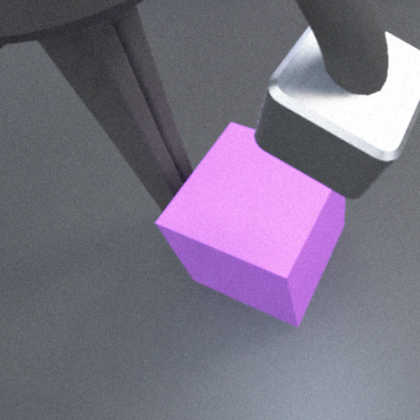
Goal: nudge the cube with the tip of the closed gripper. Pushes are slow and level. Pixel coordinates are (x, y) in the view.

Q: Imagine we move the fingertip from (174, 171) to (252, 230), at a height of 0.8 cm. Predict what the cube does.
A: It slides along with almost no turn.
